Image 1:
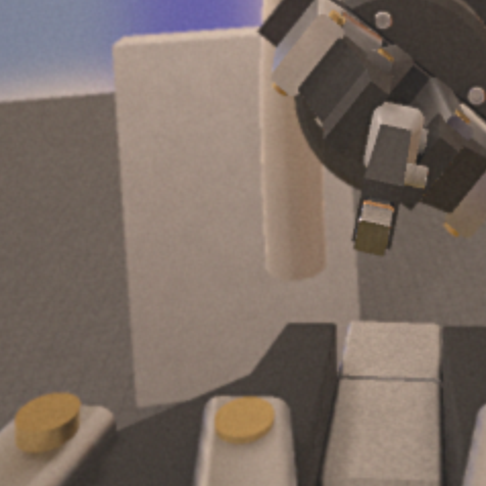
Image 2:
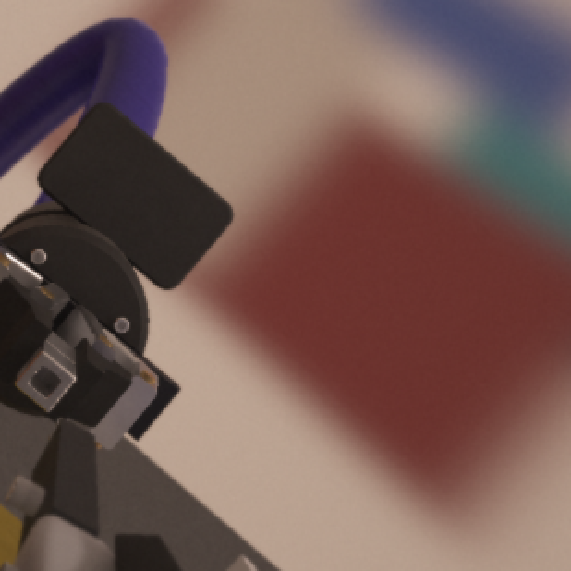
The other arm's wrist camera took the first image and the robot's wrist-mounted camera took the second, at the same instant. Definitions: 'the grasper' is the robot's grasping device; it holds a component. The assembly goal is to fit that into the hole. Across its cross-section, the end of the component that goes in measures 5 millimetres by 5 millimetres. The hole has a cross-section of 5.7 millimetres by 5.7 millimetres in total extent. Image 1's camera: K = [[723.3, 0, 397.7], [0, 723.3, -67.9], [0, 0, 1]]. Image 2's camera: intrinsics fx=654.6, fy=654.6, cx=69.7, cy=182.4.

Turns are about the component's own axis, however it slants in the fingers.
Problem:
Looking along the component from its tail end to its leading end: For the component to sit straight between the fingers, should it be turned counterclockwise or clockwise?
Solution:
Counterclockwise
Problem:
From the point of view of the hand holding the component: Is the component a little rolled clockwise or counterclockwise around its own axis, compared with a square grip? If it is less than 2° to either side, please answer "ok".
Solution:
Clockwise
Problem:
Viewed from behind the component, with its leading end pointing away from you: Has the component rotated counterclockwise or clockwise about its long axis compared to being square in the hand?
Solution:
Clockwise
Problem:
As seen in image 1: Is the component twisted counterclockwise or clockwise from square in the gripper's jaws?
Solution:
Counterclockwise
